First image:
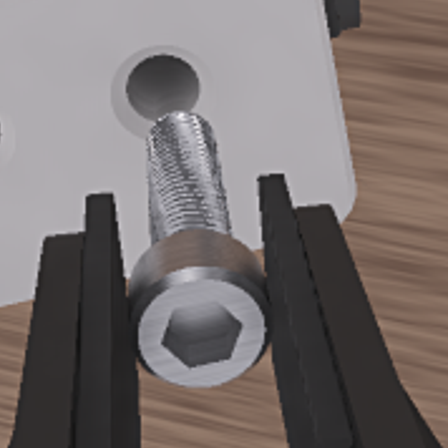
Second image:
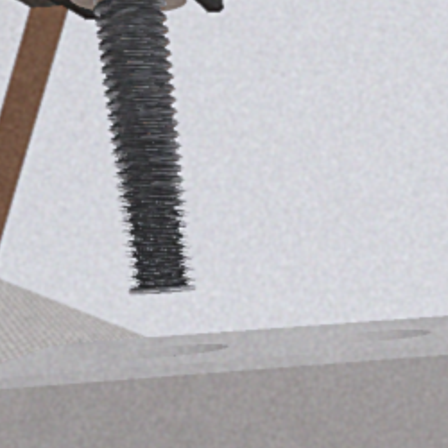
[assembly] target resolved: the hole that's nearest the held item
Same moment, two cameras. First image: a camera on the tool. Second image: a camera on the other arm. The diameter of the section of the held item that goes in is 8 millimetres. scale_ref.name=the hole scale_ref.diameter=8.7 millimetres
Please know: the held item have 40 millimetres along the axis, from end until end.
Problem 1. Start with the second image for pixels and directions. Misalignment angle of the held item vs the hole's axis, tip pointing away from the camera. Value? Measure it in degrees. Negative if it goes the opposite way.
0
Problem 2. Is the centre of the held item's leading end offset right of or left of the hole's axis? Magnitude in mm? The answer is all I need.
0 mm
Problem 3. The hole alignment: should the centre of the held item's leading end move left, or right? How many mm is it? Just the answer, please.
0 mm
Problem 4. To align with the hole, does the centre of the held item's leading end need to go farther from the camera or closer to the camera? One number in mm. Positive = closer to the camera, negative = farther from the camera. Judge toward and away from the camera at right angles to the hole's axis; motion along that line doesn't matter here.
3
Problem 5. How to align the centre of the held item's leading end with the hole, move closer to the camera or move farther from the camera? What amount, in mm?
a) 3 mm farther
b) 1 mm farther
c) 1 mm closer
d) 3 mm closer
d
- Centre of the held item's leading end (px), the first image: (181, 141)
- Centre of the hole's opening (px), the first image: (163, 94)
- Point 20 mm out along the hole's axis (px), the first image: (170, 168)
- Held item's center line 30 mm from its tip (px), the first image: (195, 275)
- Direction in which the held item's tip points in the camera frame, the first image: [-0.16, -0.41, 0.90]
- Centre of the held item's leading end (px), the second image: (163, 292)
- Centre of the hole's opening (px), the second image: (173, 350)
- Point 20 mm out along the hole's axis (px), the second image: (153, 173)
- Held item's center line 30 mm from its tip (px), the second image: (132, 24)
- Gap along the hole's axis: 7 mm
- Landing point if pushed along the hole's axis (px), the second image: (169, 348)
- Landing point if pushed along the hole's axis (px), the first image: (178, 118)
